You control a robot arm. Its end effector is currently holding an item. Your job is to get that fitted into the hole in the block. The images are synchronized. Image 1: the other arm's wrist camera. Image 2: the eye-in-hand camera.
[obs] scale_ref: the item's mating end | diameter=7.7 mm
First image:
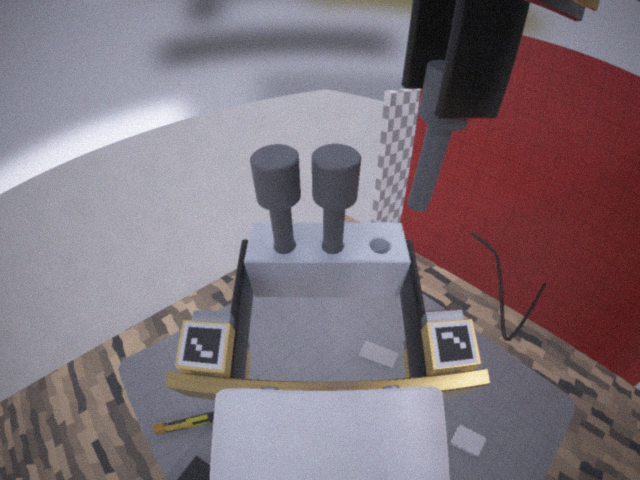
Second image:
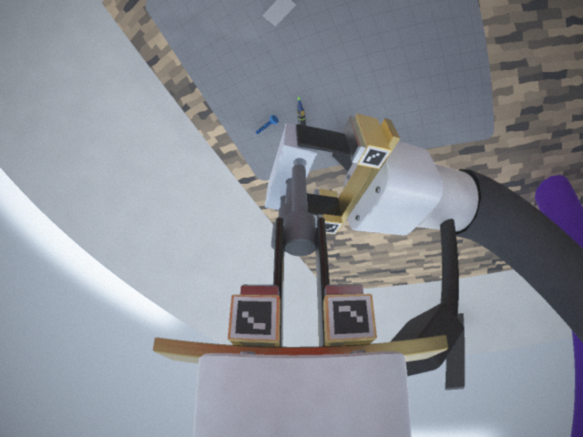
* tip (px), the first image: (417, 204)
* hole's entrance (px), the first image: (380, 245)
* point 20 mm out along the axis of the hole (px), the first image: (388, 206)
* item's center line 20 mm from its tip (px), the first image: (431, 159)
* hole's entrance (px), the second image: (299, 163)
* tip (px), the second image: (298, 169)
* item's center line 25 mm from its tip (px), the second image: (299, 203)
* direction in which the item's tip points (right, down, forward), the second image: [0.00, -0.80, 0.59]
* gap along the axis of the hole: 0.0186 m
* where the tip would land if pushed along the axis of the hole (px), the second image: (299, 148)
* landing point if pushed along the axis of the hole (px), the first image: (407, 239)
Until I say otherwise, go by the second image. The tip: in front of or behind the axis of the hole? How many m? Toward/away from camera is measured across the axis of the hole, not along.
0.0123 m in front
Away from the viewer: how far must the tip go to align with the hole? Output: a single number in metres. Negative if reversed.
0.0123
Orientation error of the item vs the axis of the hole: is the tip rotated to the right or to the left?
left
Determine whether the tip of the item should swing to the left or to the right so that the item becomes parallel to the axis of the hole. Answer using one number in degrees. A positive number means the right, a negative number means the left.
3
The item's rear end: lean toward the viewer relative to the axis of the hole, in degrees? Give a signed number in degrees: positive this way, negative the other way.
0
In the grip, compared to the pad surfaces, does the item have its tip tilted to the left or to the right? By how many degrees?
0 degrees
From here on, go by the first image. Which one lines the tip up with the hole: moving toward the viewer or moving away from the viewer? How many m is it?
0.0071 m toward
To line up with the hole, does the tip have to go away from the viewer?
no
